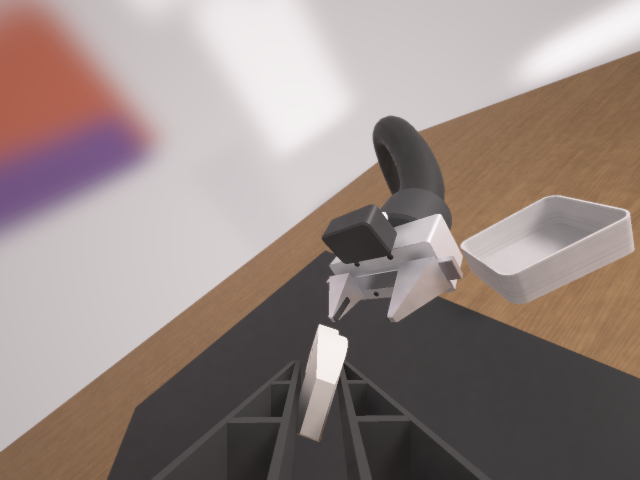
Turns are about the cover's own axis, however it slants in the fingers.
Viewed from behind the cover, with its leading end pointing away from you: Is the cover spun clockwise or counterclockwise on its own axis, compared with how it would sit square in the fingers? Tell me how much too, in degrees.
clockwise, 18°
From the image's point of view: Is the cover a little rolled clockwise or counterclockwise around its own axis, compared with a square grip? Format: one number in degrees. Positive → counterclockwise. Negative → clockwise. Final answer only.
-18
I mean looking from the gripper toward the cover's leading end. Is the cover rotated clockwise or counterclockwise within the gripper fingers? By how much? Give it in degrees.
clockwise, 18°
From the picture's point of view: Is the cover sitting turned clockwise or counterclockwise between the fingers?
clockwise
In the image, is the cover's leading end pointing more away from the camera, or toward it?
away
